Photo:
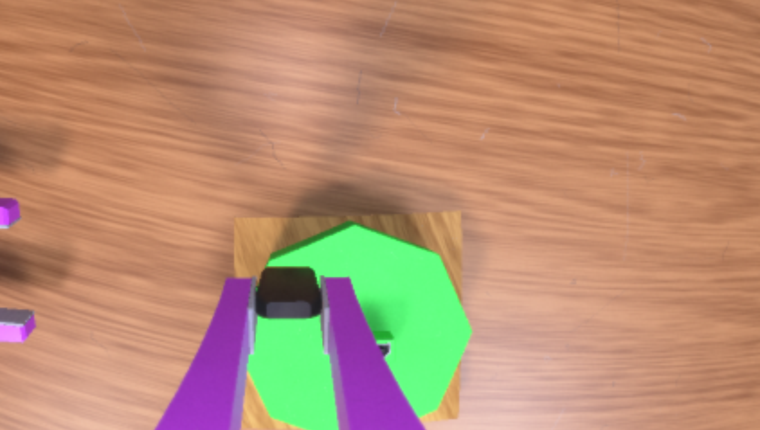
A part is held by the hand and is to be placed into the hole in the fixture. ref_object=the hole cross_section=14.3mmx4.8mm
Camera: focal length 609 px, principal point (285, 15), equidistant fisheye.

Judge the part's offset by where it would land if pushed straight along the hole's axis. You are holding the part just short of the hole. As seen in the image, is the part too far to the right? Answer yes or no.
No
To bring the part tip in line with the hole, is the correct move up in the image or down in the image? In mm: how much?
28.9 mm down
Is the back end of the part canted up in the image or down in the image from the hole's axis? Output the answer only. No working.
down
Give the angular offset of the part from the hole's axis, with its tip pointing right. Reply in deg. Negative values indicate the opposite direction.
-1
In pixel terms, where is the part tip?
(288, 272)
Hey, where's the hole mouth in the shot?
(368, 352)
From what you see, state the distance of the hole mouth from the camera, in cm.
21.5 cm
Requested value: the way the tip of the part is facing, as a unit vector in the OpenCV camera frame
[0.00, 0.23, 0.97]
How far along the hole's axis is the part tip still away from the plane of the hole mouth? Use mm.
1.2 mm
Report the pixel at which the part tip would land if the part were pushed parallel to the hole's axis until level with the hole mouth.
(288, 272)
